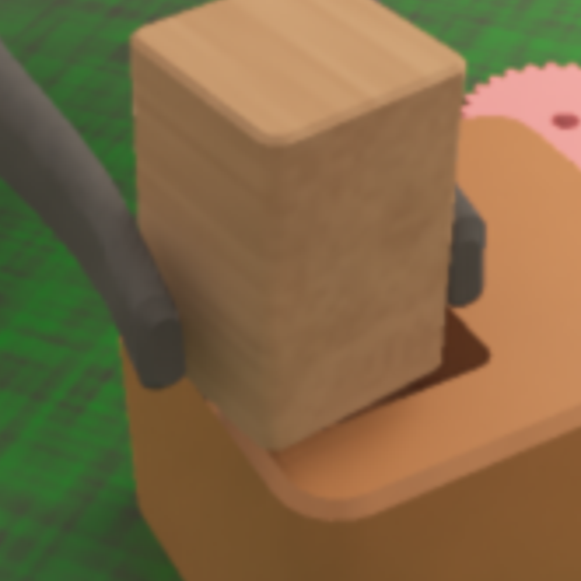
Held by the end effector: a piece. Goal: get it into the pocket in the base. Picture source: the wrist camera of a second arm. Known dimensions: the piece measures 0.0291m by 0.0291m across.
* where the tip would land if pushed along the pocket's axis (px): x=292, y=368
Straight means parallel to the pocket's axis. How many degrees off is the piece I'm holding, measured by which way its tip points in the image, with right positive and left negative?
-2.4°
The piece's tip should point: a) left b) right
b
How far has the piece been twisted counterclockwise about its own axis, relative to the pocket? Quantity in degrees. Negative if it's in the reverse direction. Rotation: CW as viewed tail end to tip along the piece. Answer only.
9.3
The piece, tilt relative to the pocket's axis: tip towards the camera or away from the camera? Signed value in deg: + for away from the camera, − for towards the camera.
-0.3
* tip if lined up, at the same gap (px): x=345, y=315
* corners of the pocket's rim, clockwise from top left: x=197, y=307, x=385, y=240, x=500, y=360, x=300, y=439
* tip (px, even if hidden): x=291, y=350
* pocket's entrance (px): x=345, y=333
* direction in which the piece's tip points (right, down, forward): [-0.03, 0.81, 0.59]
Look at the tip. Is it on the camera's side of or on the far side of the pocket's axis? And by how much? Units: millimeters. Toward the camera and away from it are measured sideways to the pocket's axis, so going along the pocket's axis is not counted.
camera's side, 7 mm
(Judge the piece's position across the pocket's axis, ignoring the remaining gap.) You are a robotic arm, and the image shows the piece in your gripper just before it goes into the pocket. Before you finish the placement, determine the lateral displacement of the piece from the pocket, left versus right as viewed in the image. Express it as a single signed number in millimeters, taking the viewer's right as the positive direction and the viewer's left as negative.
-7 mm
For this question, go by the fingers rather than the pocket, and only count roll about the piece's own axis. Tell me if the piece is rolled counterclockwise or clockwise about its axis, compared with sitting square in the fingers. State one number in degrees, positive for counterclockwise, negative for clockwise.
17.6
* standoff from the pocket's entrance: 3 mm
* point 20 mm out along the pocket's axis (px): x=344, y=214
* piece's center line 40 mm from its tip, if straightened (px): x=281, y=93
